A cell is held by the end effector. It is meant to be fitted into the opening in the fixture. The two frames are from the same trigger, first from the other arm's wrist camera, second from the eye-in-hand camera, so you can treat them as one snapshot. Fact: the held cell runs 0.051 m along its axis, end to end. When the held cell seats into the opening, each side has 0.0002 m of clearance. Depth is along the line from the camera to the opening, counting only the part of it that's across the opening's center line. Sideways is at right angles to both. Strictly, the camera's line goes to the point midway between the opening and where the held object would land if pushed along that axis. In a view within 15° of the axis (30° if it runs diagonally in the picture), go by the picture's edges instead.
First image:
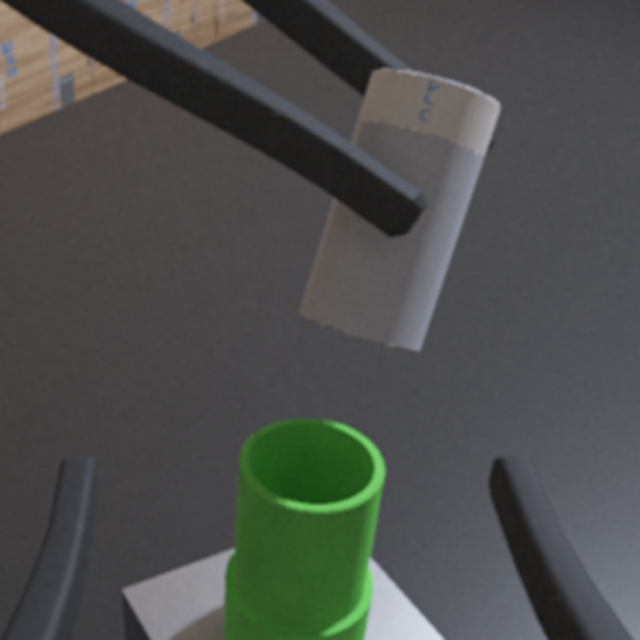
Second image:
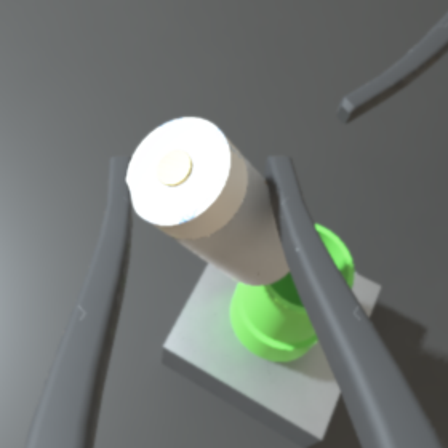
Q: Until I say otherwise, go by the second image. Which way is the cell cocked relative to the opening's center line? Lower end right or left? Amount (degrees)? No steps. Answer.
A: Right, 25 deg
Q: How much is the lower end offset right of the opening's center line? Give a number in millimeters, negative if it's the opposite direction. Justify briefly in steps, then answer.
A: Lower end at (258, 240), opening at (305, 265)
Gap along the axis ≈ 21.7 mm
Pushed straight in, it lands at (247, 267)
Its miss has a component of 50.7 px left
Scale that way ≈ 3.35 px/mm
Offset = 50.7 / 3.35 = 15.1 mm
So: -15.1
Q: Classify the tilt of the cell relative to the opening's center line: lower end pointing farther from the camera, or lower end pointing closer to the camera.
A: Farther
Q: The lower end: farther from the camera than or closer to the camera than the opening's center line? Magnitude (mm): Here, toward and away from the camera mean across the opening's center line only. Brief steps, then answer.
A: The second image: lower end at (258, 240), opening at (305, 265)
The first image: lower end at (358, 333), opening at (311, 461)
Let g be the gap along the axis, d the offset away from the second image's camera, and s the offset to the right in the second image
s ≈ -15.2 mm
In the second image it looks -1.2 mm out along the axis: 0.41 g + 0.91 d + 0.08 s = -1.2
In the first image it looks 27.3 mm out along the axis: 0.77 g - 0.53 d - 0.37 s = 27.3
Solving: g = 21.5 mm, d = -9.7 mm
So: Closer, 9.7 mm
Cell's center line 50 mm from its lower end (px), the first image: (435, 90)
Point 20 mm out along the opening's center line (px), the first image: (319, 383)
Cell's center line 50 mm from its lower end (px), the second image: (175, 168)
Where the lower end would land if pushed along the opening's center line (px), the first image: (347, 416)
